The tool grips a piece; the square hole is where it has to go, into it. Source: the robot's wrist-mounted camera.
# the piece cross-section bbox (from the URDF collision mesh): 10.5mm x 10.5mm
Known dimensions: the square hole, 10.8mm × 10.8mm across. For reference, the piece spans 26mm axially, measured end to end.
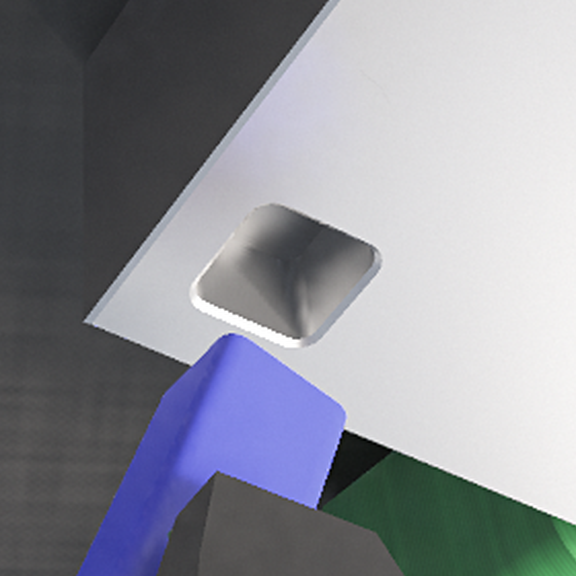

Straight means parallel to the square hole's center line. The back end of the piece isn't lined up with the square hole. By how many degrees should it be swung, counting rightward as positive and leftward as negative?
+21°
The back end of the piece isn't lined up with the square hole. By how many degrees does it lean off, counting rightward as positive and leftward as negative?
-21°
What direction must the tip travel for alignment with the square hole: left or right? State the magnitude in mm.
3.4 mm right
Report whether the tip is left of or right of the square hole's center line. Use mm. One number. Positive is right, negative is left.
-3.4
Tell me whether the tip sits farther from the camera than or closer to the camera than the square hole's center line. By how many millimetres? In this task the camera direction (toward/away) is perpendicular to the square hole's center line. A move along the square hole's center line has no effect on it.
0.3 mm farther
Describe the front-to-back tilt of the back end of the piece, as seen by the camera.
Leaning toward the camera
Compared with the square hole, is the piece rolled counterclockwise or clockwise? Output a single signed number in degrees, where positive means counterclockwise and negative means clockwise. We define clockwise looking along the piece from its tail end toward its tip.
0
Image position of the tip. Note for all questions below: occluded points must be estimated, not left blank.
(254, 404)
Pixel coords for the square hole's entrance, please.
(285, 277)
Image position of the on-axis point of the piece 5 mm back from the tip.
(233, 455)
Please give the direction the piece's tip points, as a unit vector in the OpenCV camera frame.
[0.30, -0.53, 0.79]
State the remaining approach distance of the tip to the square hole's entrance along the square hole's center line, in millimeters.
12.3 mm
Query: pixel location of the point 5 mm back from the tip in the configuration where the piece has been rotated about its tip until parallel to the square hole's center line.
(260, 458)
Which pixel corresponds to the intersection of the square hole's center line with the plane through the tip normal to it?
(303, 394)
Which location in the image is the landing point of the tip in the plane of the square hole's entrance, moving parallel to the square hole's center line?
(240, 287)
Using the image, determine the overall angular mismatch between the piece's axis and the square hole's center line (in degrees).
21
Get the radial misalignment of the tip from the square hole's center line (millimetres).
3.5
